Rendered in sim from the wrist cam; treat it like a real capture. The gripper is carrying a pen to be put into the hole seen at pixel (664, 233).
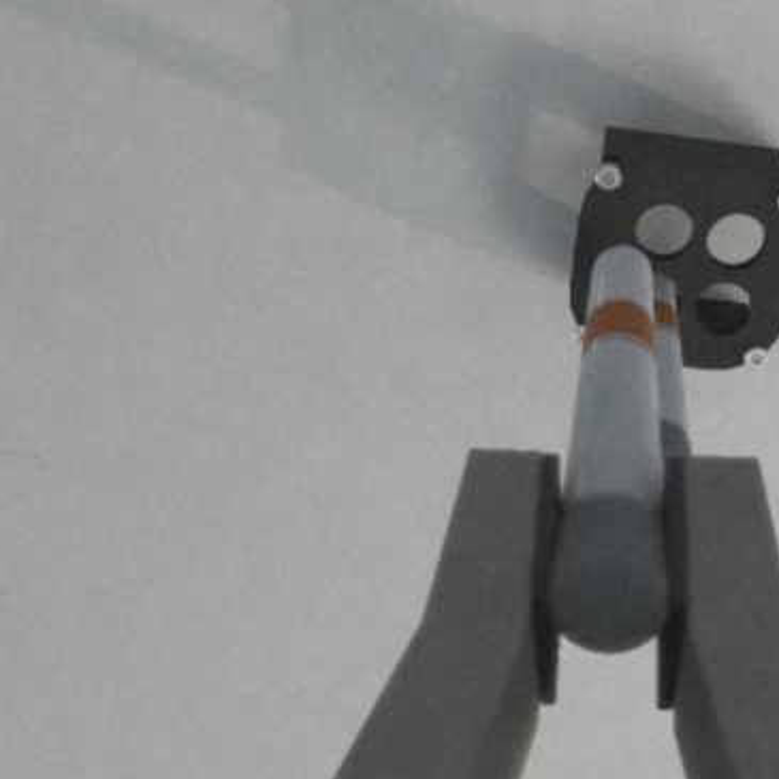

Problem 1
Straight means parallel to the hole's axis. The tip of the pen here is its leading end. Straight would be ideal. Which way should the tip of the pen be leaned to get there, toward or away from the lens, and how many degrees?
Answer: Toward the lens, 2°

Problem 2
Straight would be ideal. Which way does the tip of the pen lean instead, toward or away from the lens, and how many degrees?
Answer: Away from the lens, 2°

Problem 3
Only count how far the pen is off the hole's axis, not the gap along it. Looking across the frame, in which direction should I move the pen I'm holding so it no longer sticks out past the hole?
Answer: To the right.

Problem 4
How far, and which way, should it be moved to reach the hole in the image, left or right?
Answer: 8.7 mm right

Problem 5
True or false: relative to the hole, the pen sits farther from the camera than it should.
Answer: False

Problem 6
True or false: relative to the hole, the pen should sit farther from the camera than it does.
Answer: True
